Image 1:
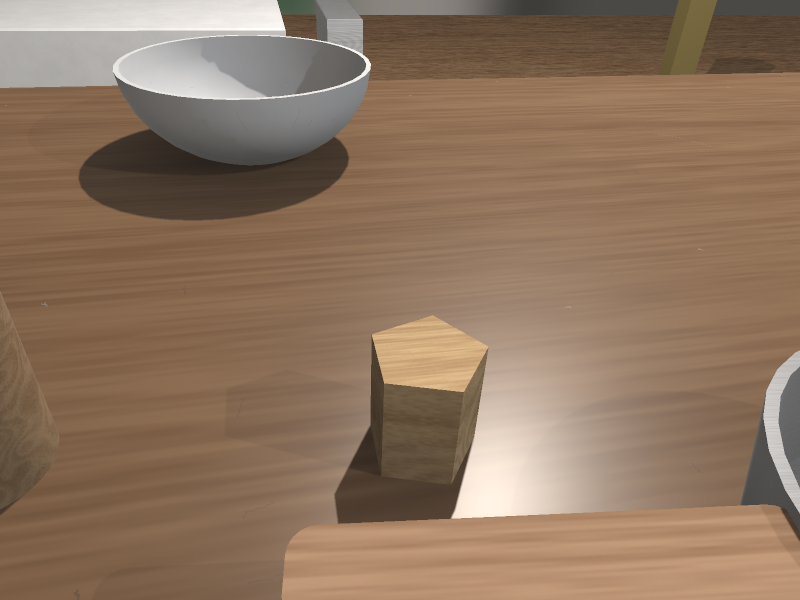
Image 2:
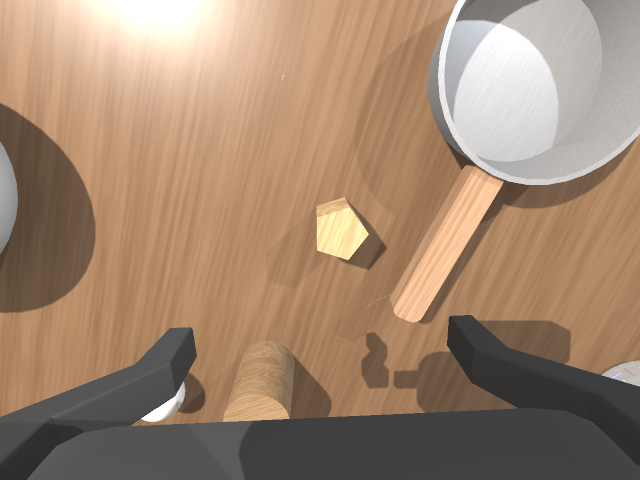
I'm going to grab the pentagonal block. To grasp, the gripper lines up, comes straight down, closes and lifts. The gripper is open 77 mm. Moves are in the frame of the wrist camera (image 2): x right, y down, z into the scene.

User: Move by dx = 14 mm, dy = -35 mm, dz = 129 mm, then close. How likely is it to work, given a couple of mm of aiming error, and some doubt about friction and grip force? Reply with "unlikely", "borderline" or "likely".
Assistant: likely

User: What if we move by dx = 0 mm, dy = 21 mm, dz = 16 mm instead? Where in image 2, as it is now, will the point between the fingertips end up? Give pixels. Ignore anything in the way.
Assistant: [321, 384]

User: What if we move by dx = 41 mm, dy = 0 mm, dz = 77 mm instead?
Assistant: [399, 296]
